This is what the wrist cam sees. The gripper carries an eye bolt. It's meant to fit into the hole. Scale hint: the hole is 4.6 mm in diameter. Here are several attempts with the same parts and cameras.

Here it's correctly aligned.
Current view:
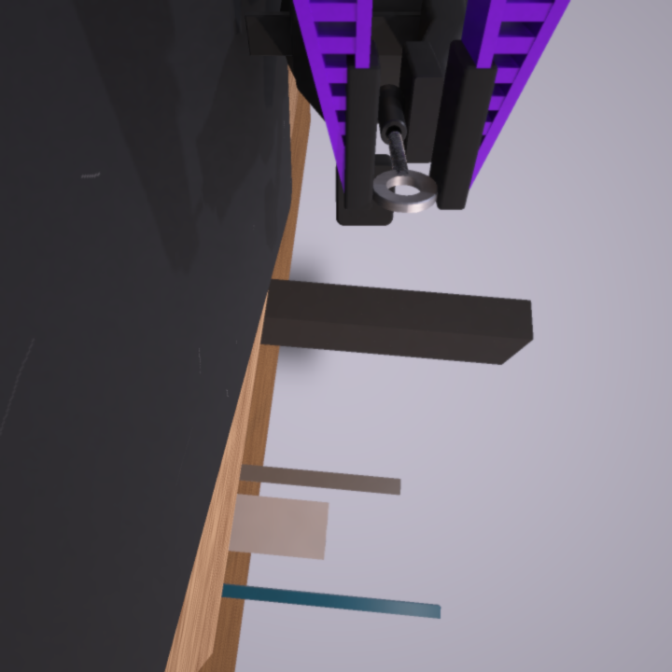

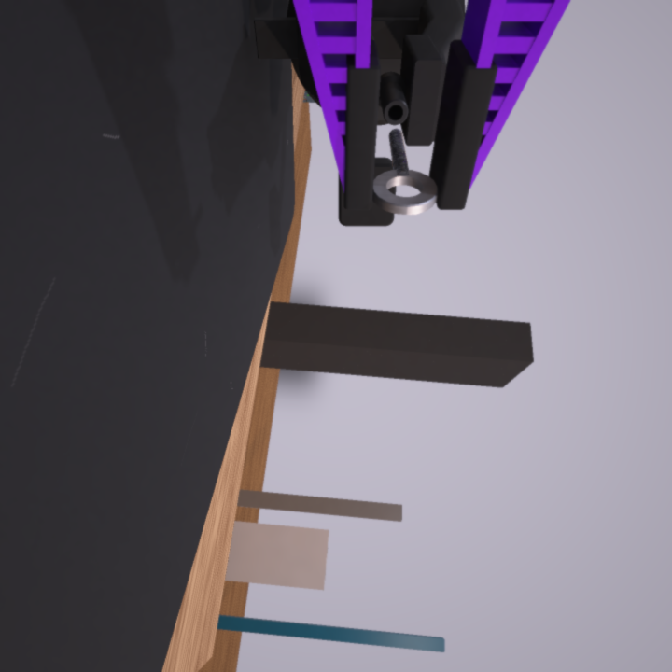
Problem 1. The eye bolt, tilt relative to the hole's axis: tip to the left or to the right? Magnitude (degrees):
2 deg right
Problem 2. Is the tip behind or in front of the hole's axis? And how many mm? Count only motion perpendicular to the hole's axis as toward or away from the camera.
0 mm
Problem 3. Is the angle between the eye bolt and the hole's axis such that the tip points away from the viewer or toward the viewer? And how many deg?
5 deg toward

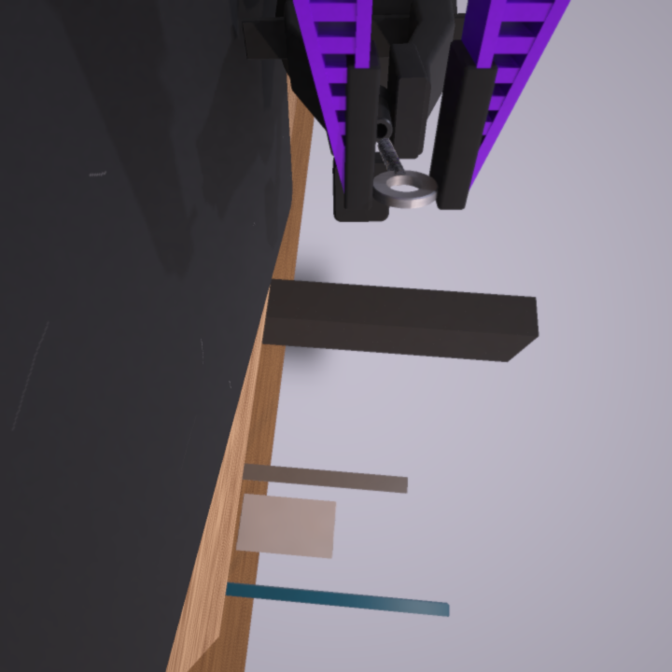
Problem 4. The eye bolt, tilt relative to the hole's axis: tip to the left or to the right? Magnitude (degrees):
7 deg left
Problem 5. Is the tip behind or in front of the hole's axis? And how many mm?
1 mm in front
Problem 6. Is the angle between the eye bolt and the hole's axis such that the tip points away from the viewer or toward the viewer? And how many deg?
4 deg away

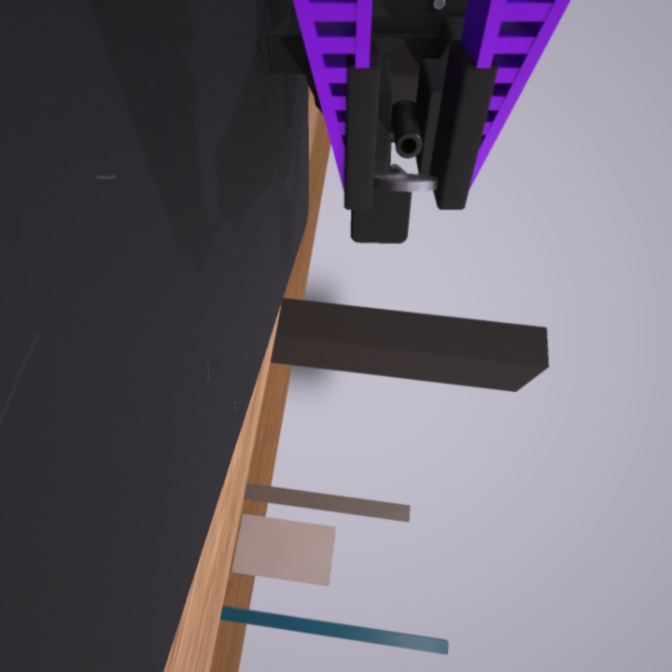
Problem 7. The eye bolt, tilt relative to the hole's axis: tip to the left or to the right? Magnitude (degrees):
5 deg left
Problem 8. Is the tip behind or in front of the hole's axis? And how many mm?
6 mm behind
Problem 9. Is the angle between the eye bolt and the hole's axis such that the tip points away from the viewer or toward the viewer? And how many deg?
20 deg away

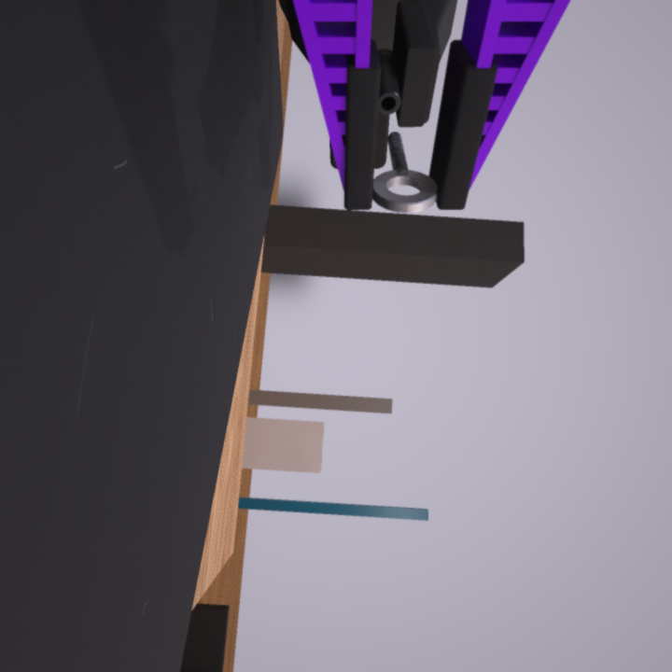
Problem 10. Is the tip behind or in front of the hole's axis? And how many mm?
1 mm in front
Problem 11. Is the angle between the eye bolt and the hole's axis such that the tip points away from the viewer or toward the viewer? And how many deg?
10 deg away

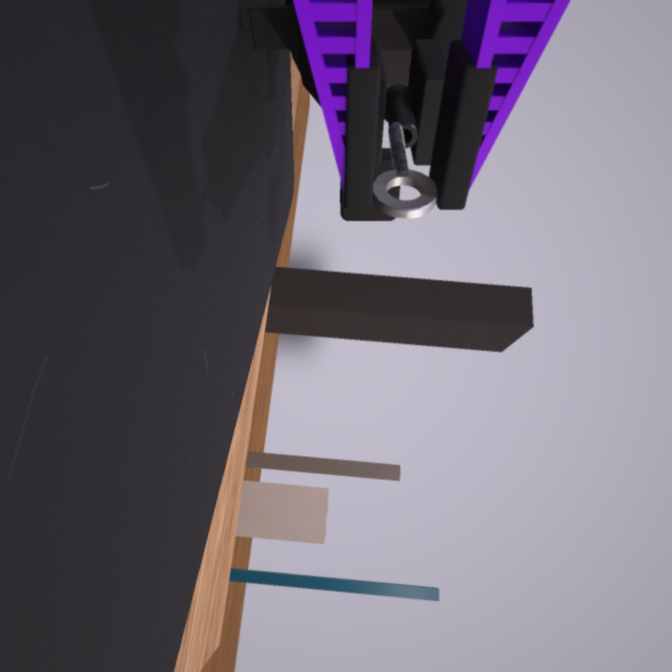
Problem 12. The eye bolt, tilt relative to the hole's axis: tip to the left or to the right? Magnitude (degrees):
1 deg right
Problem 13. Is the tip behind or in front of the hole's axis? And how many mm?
3 mm in front
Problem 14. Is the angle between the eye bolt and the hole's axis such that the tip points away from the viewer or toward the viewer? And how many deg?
5 deg toward
